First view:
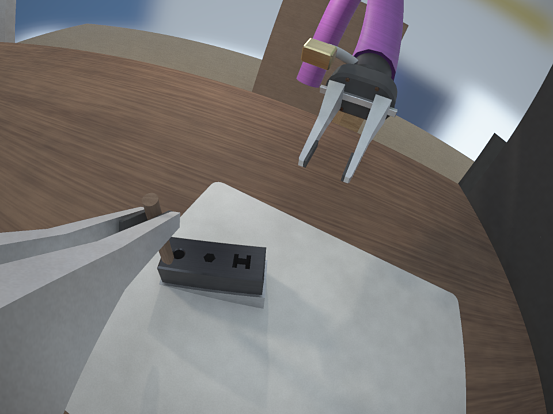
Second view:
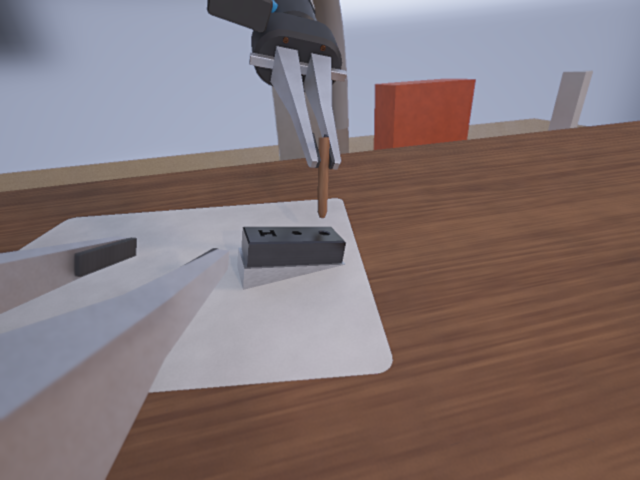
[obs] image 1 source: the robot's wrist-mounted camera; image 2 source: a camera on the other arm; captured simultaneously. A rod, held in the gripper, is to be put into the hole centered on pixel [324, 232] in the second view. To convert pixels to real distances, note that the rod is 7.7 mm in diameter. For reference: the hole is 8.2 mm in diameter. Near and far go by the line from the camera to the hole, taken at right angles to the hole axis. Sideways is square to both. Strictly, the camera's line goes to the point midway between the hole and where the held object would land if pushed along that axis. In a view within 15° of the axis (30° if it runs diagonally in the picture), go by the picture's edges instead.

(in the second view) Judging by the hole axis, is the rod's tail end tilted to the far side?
Yes
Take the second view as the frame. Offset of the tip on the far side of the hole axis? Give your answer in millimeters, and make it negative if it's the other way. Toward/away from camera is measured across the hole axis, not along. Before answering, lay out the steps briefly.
The second view: tip at (322, 217), hole at (324, 232)
The first view: tip at (168, 261), hole at (178, 253)
Let g be the gap along the axis, d the offset away from the second view's camera, and s the offset to the right in the second view
s ≈ -3.4 mm
In the second view it looks 11.3 mm out along the axis: 0.93 g + 0.37 d = 11.3
In the first view it looks -7.1 mm across the axis (right is positive): -0.77 d - 0.64 s = -7.1
Solving: g = 7.4 mm, d = 12.0 mm
Answer: 12.0
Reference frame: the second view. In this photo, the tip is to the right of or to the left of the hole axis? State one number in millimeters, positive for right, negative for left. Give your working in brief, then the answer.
Tip at (322, 217), hole at (324, 232)
Gap along the axis ≈ 7.3 mm
Pushed straight in, it lands at (320, 226)
Its miss has a component of 4.5 px left
Scale that way ≈ 1.32 px/mm
Offset = 4.5 / 1.32 = 3.4 mm
Answer: -3.4
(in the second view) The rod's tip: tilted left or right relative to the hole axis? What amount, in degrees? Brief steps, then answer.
Tip at (322, 217)
50 mm back along its center line: (323, 149)
If it were straight, that would be at (332, 151)
The difference has a component of 9.0 px left
At about 1.4 px/mm, that's 9.0 / 1.4 = 6.4 mm
Its tail end leans asin(6.4 / 50) = 7° that way, so its tip points right
Answer: Right, 7°
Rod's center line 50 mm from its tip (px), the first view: (153, 211)
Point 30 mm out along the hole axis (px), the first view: (170, 221)
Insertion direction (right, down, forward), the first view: [-0.10, 0.74, 0.66]
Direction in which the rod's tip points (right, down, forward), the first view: [-0.17, 0.63, 0.76]
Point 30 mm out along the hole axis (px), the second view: (330, 193)
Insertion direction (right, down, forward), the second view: [-0.14, 0.91, 0.39]
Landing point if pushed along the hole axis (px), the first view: (171, 268)
